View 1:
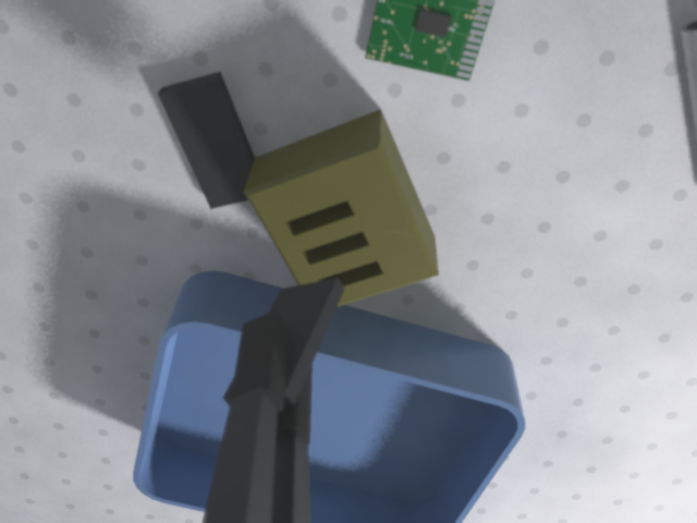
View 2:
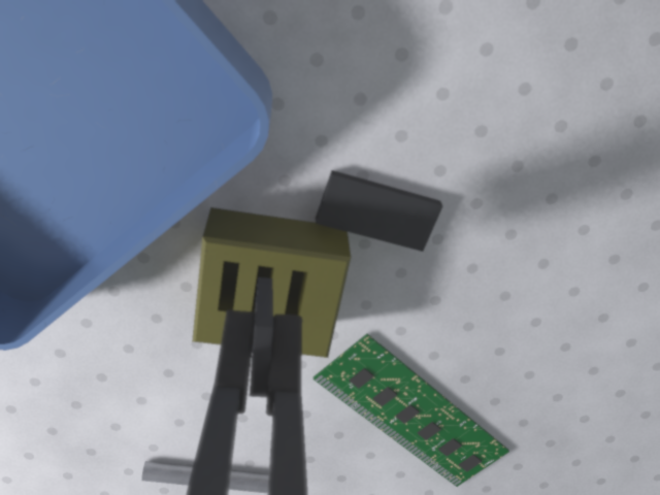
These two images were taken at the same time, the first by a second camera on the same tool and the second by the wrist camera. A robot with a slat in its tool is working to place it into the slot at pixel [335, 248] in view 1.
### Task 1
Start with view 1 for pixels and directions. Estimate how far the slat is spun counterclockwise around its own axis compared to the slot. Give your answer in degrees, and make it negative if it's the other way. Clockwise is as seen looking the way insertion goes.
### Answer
3
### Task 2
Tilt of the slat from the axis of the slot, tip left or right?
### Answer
right
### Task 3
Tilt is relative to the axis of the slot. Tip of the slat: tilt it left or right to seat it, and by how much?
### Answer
Left by 13°
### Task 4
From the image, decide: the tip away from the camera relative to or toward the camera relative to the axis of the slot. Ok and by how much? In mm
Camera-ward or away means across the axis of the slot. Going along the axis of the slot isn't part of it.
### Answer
away, 2.5 mm
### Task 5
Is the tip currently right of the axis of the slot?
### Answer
no
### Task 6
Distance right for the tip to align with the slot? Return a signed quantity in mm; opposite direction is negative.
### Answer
5.0
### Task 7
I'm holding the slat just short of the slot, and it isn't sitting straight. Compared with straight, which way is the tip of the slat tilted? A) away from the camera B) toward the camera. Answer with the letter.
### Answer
B
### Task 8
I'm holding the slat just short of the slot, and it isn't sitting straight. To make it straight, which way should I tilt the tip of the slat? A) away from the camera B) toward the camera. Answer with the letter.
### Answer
A
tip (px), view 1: (312, 288)
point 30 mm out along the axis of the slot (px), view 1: (328, 312)
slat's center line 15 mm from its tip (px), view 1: (294, 326)
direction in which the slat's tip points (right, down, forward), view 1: [0.29, -0.63, 0.72]
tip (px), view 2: (262, 307)
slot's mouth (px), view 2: (262, 291)
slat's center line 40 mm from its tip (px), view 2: (261, 361)
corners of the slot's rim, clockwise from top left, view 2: (258, 265), (274, 267), (266, 317), (250, 315)
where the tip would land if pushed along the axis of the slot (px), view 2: (265, 277)
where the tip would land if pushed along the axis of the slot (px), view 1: (318, 253)
